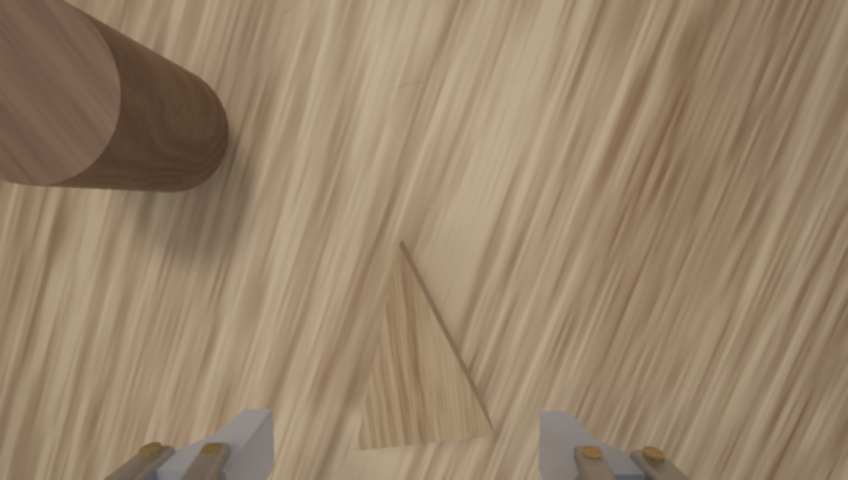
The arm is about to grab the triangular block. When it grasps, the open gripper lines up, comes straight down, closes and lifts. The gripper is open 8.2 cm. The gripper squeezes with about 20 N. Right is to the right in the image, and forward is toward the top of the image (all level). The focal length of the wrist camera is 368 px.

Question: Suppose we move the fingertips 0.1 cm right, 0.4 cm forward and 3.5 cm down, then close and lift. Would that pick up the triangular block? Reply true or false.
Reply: true

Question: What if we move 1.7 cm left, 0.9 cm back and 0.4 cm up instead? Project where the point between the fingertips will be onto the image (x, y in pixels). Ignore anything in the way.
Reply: (349, 476)

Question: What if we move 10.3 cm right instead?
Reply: (742, 441)

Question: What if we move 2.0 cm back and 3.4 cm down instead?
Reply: (411, 432)

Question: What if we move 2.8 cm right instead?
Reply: (496, 440)
